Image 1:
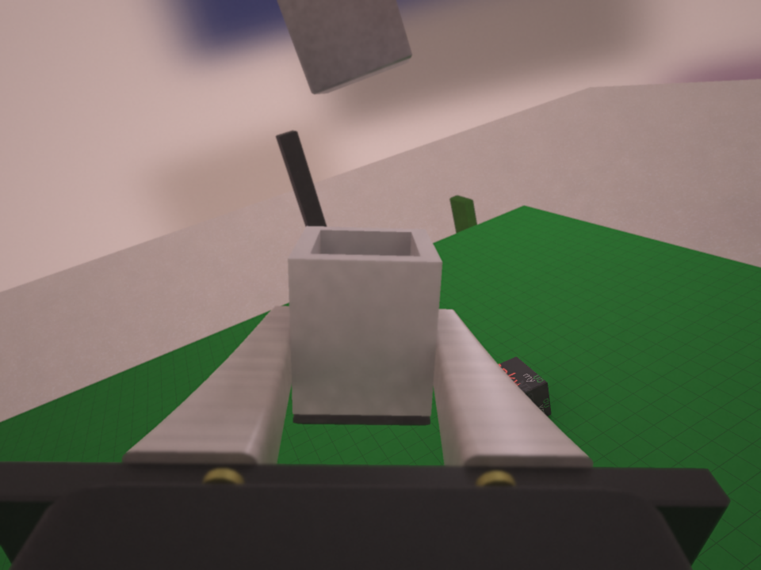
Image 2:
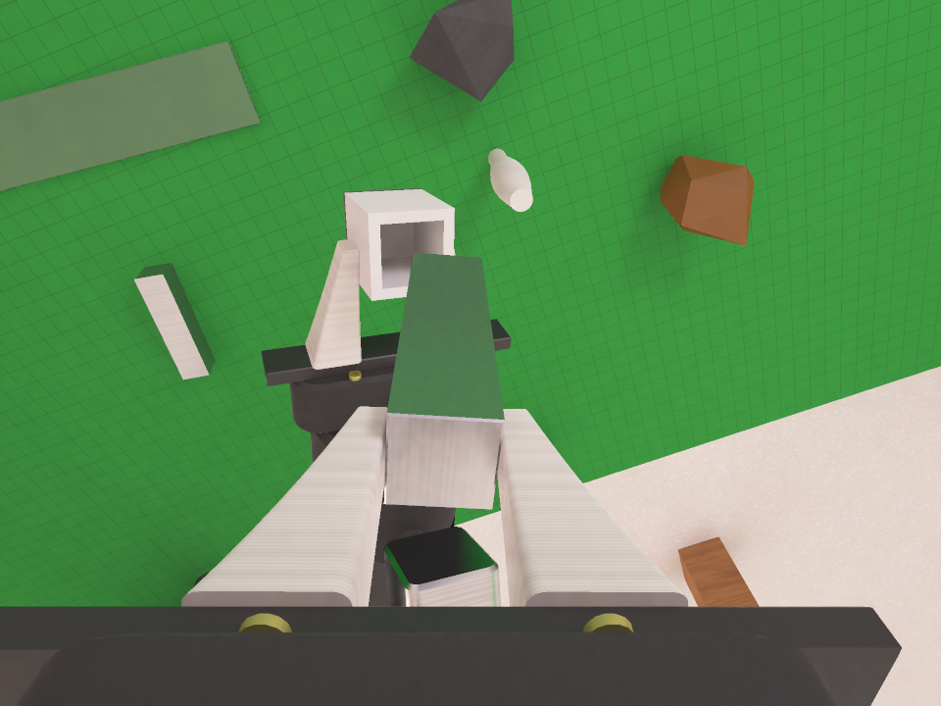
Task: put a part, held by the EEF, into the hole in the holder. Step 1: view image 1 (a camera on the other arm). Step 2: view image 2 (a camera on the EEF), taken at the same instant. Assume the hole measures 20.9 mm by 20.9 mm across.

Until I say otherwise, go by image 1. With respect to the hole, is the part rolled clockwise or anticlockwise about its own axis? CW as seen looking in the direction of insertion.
Clockwise
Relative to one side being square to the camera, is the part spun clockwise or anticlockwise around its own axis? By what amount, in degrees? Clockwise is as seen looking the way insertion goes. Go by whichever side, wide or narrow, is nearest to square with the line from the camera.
Clockwise, 2.5 degrees
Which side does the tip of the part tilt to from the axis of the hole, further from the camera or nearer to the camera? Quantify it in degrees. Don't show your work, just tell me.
Further, 2.0 degrees
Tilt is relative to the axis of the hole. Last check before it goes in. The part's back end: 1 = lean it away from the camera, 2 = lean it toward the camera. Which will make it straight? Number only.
1
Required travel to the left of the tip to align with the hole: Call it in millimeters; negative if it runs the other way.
-0.9
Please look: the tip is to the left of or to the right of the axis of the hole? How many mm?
Left, 0.9 mm
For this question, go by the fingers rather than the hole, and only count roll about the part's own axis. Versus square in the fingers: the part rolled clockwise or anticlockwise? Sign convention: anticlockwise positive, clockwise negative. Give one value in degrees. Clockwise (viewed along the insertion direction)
-3.1
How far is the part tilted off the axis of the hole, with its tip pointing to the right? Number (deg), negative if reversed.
21.0
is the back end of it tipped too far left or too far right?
left
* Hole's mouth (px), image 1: (365, 241)
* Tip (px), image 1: (364, 77)
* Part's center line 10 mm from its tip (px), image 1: (345, 21)
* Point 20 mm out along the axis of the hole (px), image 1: (367, 142)
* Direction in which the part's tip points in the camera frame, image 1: [0.33, 0.88, 0.35]
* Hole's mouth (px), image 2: (413, 254)
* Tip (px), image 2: (445, 286)
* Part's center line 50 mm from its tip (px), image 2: (443, 376)
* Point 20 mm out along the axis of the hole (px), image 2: (434, 273)
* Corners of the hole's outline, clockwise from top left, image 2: (380, 224), (443, 220), (443, 282), (382, 289)
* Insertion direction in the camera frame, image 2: [-0.39, -0.41, 0.83]
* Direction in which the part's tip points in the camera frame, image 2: [-0.03, -0.46, 0.89]
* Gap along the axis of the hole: 31.8 mm
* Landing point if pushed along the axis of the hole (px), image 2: (410, 254)
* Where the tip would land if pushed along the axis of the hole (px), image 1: (361, 241)
